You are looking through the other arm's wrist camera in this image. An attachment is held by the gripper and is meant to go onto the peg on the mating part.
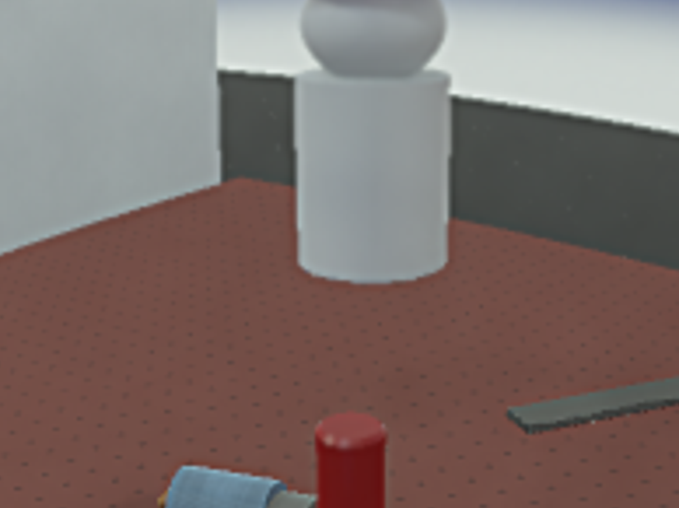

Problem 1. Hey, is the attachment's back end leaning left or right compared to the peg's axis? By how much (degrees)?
Left, 1°
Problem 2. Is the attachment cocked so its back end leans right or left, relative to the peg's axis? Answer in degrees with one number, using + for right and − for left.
-1
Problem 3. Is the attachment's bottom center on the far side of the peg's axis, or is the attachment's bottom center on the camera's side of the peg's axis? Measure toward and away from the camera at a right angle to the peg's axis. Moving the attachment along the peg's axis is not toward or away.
Camera's side
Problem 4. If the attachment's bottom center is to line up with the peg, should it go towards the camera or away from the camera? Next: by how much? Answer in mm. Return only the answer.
Away, 2.7 mm
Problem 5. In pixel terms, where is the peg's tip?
(350, 425)
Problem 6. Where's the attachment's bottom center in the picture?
(372, 261)
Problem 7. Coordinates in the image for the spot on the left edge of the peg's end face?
(320, 425)
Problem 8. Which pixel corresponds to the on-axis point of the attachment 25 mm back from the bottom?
(373, 33)
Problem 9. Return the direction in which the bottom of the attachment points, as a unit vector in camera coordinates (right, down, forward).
[-0.02, 0.86, 0.51]
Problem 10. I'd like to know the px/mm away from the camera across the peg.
3.8
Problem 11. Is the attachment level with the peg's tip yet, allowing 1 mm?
No
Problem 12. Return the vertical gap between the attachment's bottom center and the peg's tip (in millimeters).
21.5 mm
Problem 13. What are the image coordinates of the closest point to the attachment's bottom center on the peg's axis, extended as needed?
(350, 253)
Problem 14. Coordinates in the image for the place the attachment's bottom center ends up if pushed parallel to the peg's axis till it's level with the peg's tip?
(370, 435)
